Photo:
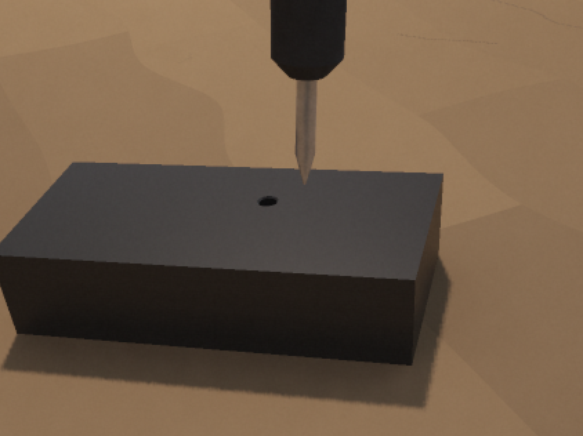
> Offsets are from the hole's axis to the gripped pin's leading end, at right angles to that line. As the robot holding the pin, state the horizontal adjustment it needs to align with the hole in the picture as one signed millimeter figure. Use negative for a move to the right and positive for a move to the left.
+6 mm
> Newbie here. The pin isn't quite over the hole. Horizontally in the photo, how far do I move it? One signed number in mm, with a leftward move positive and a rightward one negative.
+6 mm
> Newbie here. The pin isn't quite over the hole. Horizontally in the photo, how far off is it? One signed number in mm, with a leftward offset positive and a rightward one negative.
-6 mm
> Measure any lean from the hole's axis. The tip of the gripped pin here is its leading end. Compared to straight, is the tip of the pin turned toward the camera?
Yes
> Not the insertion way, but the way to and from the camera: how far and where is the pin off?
28 mm too close to the camera
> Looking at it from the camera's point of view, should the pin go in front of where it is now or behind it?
behind
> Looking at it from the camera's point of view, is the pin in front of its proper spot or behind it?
front
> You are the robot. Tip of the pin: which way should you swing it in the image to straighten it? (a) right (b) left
a
